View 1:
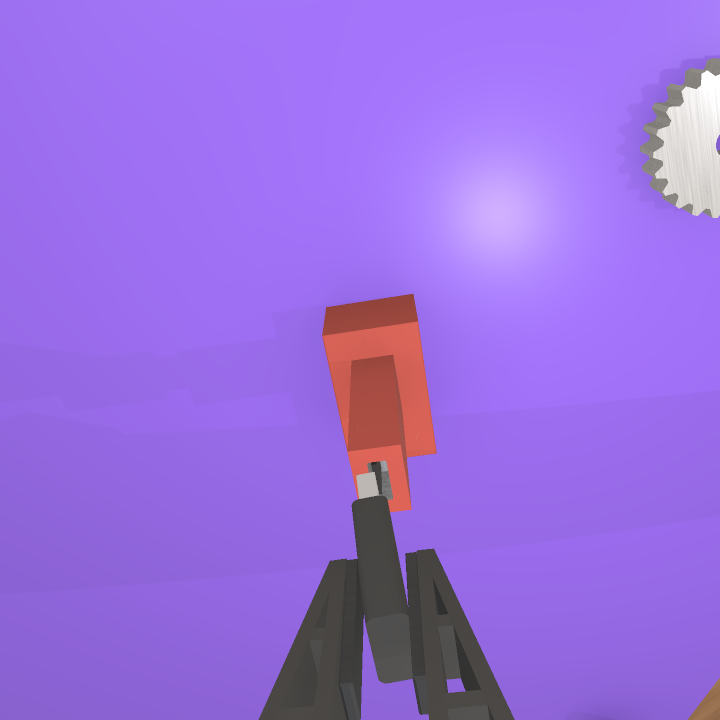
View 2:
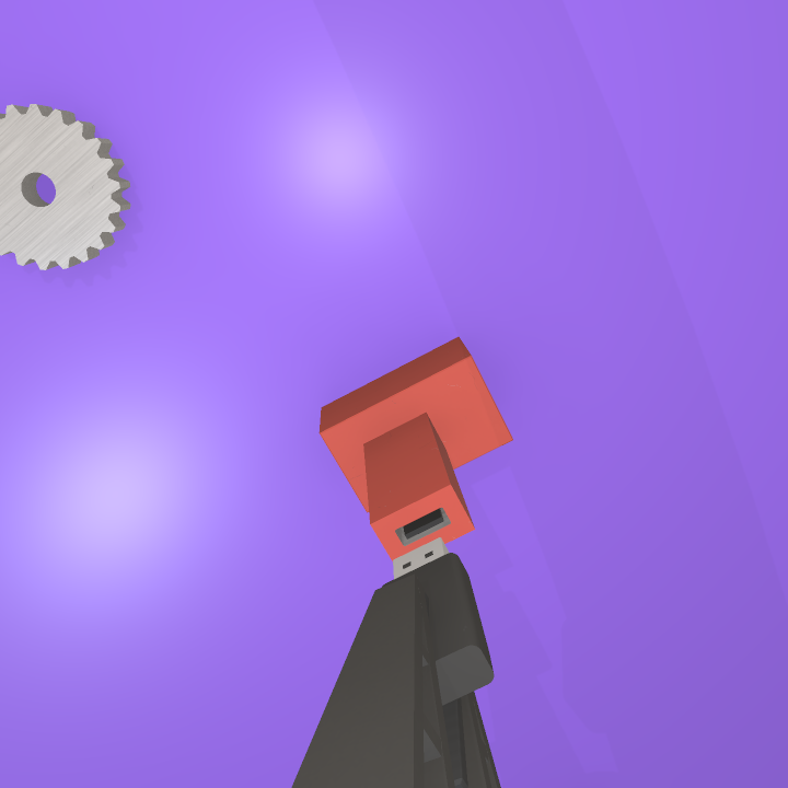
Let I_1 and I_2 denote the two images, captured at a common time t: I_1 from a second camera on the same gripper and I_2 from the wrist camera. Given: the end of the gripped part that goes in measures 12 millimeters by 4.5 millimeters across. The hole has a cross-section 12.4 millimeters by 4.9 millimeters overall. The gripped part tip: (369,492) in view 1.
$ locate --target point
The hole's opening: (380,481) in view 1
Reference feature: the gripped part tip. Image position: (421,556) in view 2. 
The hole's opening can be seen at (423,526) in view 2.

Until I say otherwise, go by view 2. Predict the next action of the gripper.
Swing the gripped part's back end 5 deg farther from the camera, pivoting on its tip. Move the gripped part 1.8 mm right and 3.1 mm closer to the camera. Then push it straight in.
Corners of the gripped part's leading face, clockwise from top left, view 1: (355,474), (374,471), (382,510), (364,513)
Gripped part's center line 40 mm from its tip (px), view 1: (390,628)
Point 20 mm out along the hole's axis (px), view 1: (382,537)
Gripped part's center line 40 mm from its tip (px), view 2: (436,666)
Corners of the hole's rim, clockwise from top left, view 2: (394,530), (442,506), (451,523), (403,546)
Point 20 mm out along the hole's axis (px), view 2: (433,575)
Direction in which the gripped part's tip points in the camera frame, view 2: [-0.02, -0.23, 0.97]
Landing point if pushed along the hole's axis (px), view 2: (417,540)
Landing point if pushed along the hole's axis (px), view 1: (369,474)
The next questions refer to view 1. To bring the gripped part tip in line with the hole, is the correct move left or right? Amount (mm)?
Right, 2.8 mm
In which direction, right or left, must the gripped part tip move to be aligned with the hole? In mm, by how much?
Right, 2.8 mm
